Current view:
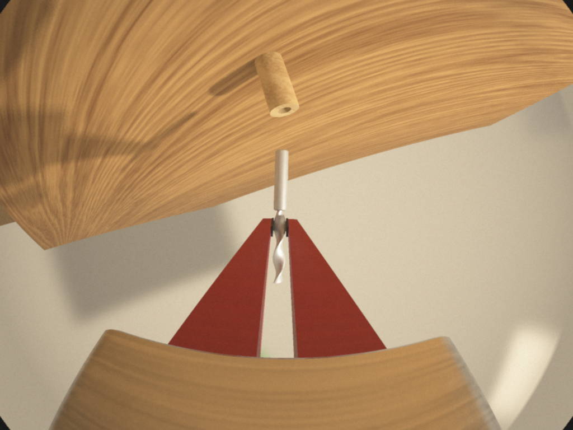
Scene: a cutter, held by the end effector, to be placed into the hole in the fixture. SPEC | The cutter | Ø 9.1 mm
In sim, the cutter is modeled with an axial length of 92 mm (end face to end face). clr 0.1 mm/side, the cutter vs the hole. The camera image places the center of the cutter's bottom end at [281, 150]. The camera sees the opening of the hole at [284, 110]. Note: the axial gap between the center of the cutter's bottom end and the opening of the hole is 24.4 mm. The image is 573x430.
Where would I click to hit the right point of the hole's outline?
[291, 108]

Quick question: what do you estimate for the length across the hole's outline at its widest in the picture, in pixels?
14 px

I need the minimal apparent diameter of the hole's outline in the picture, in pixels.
5 px

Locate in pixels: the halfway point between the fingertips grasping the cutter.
[279, 222]

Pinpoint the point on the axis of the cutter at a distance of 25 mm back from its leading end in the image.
[280, 186]

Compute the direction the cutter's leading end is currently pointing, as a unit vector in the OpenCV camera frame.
[0.03, -1.00, -0.06]

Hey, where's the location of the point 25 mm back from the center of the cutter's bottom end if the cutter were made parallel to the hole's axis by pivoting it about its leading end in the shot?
[291, 184]

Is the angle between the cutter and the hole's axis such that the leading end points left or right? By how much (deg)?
Right, 17°

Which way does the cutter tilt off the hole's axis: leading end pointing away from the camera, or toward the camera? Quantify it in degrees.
Away, 2°

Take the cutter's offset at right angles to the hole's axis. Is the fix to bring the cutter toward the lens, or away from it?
Toward the lens, 8.9 mm.

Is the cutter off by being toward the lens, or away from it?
Away from the lens, 8.9 mm.
